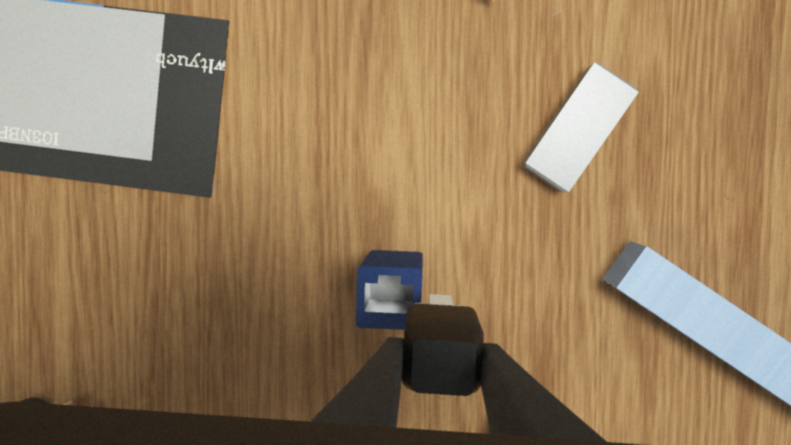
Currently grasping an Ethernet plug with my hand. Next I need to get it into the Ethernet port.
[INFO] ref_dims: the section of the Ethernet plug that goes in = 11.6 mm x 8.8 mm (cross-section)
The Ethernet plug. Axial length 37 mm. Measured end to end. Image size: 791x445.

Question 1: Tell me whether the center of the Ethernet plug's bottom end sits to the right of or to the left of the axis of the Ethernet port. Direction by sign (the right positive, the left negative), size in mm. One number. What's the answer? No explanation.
12.5
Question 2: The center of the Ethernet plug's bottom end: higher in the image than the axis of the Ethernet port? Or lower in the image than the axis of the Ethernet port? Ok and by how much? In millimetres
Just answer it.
2.2 mm lower
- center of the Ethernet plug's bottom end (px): [438, 317]
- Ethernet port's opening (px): [388, 298]
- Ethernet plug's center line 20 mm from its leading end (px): [441, 340]
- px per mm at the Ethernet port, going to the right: 3.9
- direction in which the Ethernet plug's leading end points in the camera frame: [0.05, -0.08, 1.00]
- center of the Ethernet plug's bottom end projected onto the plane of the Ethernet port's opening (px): [438, 307]
